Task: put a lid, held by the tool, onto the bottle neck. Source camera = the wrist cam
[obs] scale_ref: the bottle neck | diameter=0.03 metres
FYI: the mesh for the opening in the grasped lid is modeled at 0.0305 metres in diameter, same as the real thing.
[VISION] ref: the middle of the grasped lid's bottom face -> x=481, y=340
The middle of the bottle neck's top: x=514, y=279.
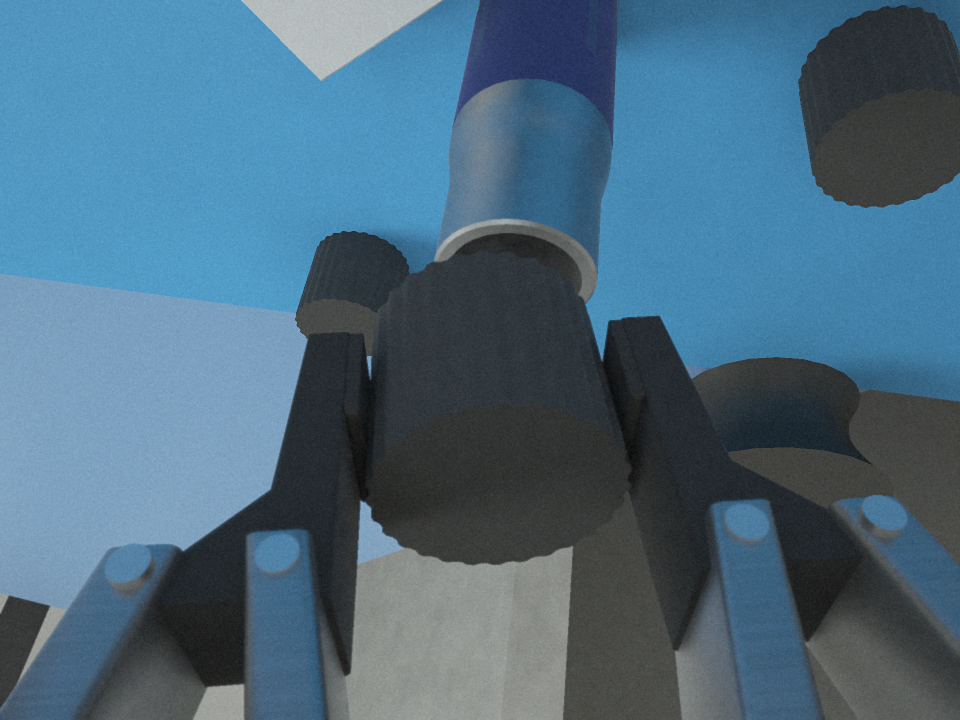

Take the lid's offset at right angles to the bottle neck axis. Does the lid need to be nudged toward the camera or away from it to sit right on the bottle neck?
Away from it

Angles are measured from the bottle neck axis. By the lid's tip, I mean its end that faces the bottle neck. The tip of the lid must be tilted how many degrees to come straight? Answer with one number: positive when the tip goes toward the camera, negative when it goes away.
+14.4°

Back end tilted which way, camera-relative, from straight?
Toward the camera.

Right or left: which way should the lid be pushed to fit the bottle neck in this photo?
It should be pushed to the right.

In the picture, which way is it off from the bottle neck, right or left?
left

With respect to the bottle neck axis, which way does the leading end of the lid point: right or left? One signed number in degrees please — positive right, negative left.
-10.3

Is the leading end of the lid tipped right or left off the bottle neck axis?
Left

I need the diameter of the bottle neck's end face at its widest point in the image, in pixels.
157

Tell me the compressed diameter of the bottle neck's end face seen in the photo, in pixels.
100

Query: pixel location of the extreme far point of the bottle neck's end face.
x=507, y=324

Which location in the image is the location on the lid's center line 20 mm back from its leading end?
x=492, y=432

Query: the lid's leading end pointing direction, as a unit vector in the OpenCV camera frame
[-0.07, -0.69, 0.72]

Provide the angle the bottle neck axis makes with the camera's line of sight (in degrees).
51.0

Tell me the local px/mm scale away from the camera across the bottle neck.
3.5

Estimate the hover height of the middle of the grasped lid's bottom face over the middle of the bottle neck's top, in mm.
17.2

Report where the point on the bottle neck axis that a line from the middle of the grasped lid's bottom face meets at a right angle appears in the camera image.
x=504, y=358

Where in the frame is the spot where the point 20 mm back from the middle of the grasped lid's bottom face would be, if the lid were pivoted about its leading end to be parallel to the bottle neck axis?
x=465, y=449

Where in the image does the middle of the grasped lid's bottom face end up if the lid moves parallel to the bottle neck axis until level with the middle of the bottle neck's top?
x=493, y=260
